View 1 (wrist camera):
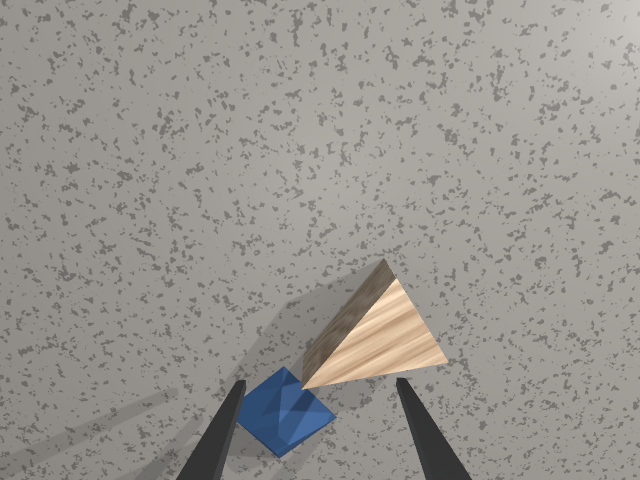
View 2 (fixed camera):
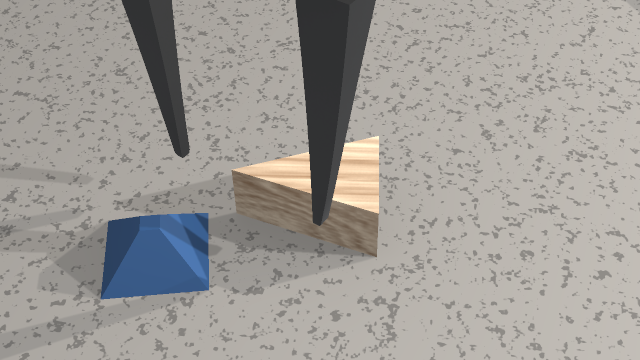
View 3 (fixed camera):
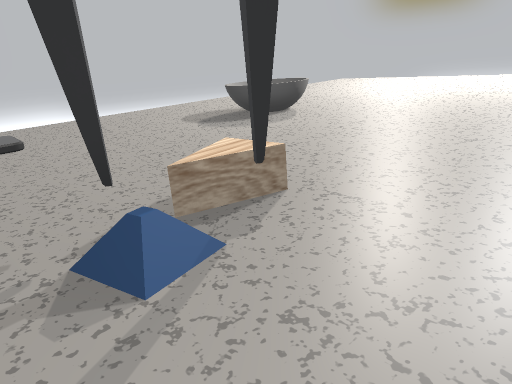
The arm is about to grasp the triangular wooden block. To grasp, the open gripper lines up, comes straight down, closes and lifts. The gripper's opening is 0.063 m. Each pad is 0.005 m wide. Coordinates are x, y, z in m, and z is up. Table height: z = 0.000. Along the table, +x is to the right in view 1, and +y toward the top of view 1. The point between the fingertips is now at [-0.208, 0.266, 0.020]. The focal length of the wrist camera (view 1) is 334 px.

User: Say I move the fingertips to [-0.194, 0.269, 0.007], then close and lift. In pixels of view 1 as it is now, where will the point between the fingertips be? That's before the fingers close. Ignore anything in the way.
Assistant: [352, 357]

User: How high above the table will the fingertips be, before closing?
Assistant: 0.007 m

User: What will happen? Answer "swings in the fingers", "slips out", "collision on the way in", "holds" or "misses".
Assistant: holds
